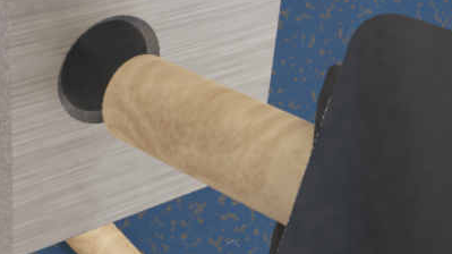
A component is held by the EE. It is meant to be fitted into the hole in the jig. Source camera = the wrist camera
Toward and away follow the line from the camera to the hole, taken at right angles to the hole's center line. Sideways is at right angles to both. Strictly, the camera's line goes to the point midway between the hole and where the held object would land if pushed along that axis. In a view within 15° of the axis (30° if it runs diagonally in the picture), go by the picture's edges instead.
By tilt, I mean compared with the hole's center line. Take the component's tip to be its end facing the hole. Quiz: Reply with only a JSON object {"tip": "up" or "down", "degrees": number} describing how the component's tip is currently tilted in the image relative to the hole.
{"tip": "down", "degrees": 9}
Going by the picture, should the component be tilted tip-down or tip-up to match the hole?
tip-up
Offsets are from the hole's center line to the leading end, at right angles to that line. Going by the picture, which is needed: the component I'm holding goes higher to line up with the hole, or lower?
higher
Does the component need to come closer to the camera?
Yes.
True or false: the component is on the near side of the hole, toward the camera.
False
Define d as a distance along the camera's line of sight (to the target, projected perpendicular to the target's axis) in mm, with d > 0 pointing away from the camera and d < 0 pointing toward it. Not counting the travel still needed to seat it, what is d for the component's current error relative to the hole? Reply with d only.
4.2
